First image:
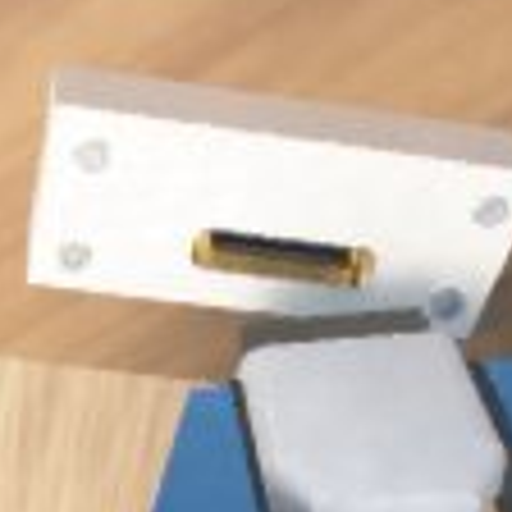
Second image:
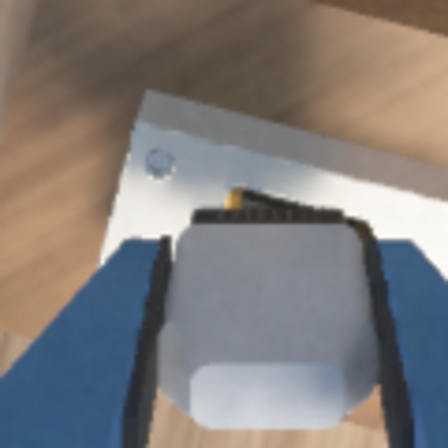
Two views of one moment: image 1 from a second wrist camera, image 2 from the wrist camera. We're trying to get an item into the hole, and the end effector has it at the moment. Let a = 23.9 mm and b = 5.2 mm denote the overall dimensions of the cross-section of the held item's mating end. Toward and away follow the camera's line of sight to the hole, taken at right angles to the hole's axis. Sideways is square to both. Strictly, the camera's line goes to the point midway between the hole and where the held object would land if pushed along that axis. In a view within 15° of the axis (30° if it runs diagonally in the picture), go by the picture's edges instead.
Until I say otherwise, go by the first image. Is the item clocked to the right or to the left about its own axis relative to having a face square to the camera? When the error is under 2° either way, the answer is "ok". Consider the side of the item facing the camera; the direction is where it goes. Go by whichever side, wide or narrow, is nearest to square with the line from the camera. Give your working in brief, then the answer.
Across its tip, its midline runs from (239, 338) to (424, 321)
Square to the camera, that would run from (243, 359) to (422, 299)
So it's rolled about 17° to the right
So: Right
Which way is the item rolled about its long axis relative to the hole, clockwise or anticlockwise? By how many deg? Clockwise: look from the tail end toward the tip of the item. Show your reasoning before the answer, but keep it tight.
Across its tip, its midline runs from (239, 338) to (424, 321)
Matched to the hole, that would run from (242, 318) to (418, 341)
So it's rolled about 15° anticlockwise
So: Anticlockwise, 15°
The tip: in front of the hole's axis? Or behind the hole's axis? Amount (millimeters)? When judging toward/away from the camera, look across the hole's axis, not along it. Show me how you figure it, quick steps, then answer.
The first image: tip at (331, 330), hole at (283, 259)
The second image: tip at (268, 224), hole at (298, 220)
Let g be the gap along the axis, d the offset away from the first image's camera, and s the offset to the right in the first image
s ≈ 3.2 mm
In the first image it looks 10.8 mm out along the axis: 0.54 g + 0.84 d - 0.02 s = 10.8
In the second image it looks 0.2 mm out along the axis: 0.48 g - 0.86 d + 0.2 s = 0.2
Solving: g = 10.3 mm, d = 6.3 mm
So: Behind, 6.3 mm
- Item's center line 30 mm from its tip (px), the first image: (381, 482)
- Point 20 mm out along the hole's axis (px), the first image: (308, 344)
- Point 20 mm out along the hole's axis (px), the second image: (302, 296)
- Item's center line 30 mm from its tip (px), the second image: (268, 359)
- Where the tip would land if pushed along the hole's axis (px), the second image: (268, 189)
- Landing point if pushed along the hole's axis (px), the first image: (317, 287)
